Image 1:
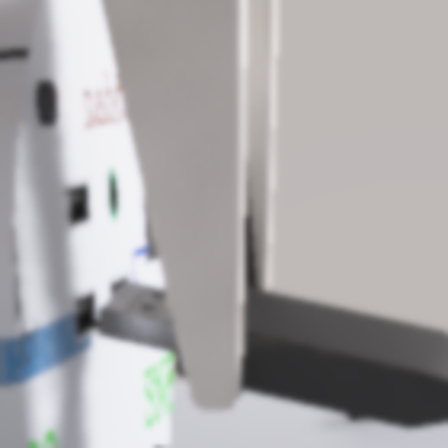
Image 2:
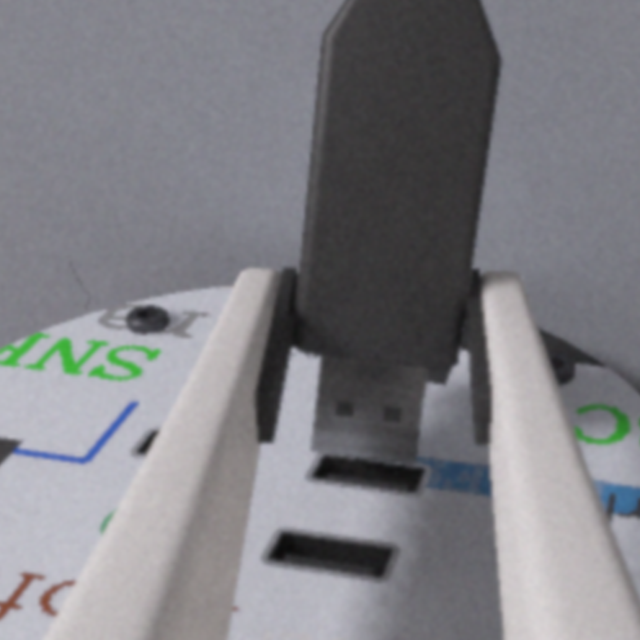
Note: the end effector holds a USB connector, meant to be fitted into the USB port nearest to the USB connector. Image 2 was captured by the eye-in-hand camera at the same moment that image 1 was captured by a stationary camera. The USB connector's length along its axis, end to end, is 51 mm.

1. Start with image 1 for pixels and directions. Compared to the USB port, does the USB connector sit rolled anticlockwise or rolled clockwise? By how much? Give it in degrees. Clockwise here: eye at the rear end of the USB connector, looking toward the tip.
Anticlockwise, 13.3°
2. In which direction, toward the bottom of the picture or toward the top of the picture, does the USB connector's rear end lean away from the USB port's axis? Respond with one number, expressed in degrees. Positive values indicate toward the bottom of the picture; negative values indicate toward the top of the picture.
14.2
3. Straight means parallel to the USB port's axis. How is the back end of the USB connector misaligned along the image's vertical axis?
Tilted down
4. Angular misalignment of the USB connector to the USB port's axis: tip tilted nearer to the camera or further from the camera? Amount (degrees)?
Further, 2.5°
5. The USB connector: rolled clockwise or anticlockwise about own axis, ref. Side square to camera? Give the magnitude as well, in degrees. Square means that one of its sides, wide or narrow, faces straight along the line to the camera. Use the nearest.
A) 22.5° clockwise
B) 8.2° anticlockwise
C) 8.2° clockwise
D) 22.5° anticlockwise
D
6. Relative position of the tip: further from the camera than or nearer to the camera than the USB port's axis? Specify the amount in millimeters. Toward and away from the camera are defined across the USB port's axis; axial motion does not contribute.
Further, 0.3 mm
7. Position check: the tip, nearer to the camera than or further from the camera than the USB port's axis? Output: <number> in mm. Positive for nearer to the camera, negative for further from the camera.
-0.3
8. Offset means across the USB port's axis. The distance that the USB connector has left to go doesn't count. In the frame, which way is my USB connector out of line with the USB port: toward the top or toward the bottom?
top
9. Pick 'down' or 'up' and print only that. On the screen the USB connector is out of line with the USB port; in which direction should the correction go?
down
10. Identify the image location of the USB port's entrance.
(86, 314)
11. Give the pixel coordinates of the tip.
(111, 307)
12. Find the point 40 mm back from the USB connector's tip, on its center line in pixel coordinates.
(393, 371)
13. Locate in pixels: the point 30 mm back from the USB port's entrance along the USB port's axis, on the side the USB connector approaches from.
(302, 307)
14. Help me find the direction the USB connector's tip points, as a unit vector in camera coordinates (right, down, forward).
[-0.97, -0.22, 0.13]
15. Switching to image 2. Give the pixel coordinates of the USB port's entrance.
(368, 473)
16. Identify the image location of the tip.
(363, 451)
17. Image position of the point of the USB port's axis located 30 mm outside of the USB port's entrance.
(363, 235)
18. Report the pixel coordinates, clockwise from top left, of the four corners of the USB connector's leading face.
(312, 438), (415, 450), (416, 464), (309, 453)
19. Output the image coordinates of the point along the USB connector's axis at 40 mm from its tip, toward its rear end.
(406, 94)
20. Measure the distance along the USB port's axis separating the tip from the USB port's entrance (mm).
3.5 mm
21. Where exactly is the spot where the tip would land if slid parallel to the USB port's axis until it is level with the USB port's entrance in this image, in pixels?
(364, 477)
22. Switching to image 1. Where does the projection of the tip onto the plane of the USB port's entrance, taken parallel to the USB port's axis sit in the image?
(86, 308)
